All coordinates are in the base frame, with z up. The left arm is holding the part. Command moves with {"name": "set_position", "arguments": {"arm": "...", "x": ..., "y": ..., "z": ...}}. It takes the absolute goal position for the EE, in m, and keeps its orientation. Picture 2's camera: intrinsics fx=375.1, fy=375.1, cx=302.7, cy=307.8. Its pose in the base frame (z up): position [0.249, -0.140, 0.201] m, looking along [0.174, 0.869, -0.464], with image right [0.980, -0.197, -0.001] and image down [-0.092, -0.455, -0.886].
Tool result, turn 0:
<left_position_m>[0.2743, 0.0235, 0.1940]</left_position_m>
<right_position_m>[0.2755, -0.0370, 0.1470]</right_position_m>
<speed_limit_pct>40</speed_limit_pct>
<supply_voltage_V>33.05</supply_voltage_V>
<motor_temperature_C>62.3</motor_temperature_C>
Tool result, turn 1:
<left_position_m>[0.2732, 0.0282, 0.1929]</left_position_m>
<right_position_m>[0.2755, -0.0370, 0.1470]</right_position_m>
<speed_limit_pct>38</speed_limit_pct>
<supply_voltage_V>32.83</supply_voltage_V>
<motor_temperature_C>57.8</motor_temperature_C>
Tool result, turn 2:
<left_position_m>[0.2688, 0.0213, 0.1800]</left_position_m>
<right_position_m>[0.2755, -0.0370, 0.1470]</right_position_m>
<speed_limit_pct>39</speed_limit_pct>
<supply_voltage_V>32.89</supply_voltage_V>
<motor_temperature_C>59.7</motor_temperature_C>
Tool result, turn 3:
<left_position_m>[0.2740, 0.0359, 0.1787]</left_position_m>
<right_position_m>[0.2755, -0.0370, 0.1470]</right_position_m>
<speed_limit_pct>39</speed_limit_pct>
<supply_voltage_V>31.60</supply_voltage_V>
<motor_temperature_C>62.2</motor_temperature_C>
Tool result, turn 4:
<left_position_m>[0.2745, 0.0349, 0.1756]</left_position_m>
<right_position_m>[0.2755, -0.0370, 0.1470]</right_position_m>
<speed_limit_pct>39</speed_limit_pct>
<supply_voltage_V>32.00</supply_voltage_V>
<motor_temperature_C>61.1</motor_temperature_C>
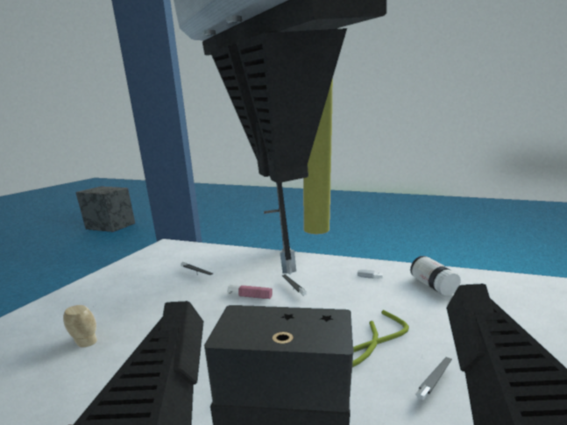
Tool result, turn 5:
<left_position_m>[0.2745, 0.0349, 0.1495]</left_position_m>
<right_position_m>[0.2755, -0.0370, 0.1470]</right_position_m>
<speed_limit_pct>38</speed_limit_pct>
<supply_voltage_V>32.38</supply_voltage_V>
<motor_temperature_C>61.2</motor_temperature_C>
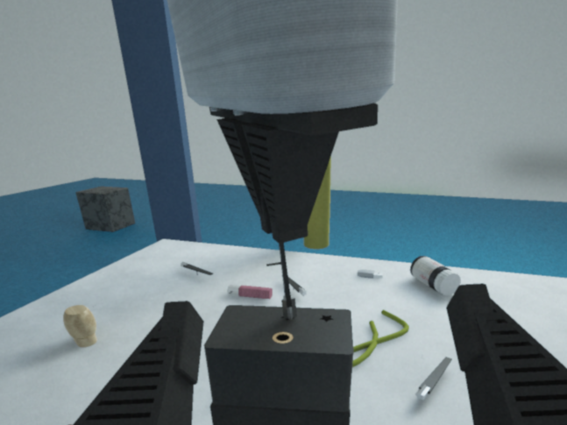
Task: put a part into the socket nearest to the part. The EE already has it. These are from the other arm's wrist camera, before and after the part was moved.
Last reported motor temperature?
61.2 C
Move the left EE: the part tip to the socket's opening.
{"name": "set_position", "arguments": {"arm": "left", "x": 0.2736, "y": 0.0367, "z": 0.1485}}
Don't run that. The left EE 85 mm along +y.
{"name": "set_position", "arguments": {"arm": "left", "x": 0.2745, "y": 0.1199, "z": 0.1495}}
